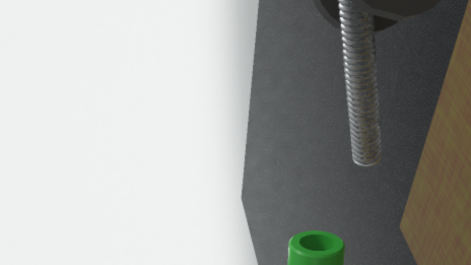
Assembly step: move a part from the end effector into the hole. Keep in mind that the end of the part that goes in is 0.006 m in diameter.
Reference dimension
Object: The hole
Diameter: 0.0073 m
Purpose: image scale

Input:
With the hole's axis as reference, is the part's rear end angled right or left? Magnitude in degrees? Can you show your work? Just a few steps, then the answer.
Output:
Tip at [367, 157]
30 mm back along its center line: [357, 29]
If it were straight, that would be at [379, 8]
The difference has a component of 21.3 px left
At about 5.53 px/mm, that's 21.3 / 5.53 = 3.9 mm
Its rear end leans asin(3.9 / 30) = 7° that way, so its tip points right
Answer: left, 7°
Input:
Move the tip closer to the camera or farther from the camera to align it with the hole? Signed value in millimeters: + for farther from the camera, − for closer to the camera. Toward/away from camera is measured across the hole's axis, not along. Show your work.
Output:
Tip at [367, 157], hole at [317, 242]
Gap along the axis ≈ 17.4 mm
Pushed straight in, it lands at [360, 235]
Its miss has a component of 10.6 px farther from the camera
Scale that way ≈ 2.2 px/mm
Offset = 10.6 / 2.2 = 4.8 mm
Answer: -4.8
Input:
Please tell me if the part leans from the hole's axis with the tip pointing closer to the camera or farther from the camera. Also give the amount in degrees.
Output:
farther, 22°
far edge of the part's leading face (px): [366, 148]
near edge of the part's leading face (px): [367, 167]
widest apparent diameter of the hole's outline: 36 px
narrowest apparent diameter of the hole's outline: 17 px
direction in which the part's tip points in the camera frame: [0.09, 0.76, 0.65]
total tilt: 23°
